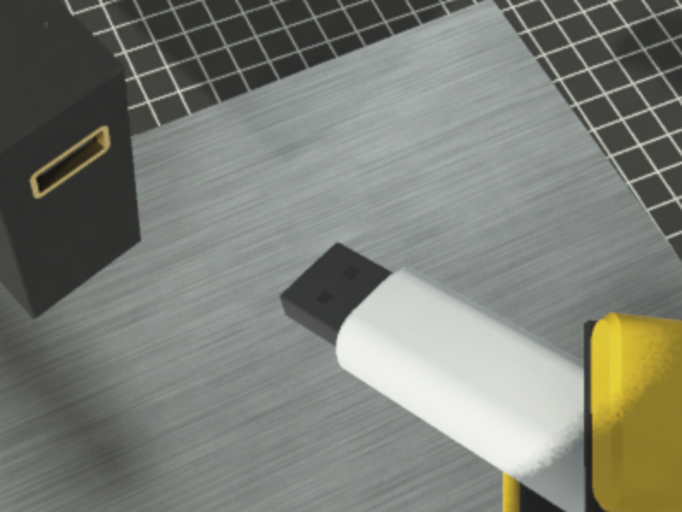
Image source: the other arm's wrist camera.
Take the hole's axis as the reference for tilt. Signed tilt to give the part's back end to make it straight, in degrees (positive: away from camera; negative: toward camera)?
+18.4°
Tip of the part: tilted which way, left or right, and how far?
11.1° to the left
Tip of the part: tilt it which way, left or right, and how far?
11.1° to the right
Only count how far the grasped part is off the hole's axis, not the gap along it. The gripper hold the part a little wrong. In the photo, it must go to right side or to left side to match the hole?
Left side
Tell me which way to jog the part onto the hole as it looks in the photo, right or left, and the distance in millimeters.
Left, 13.0 millimeters
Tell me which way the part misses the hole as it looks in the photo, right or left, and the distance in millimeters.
Right, 13.0 millimeters
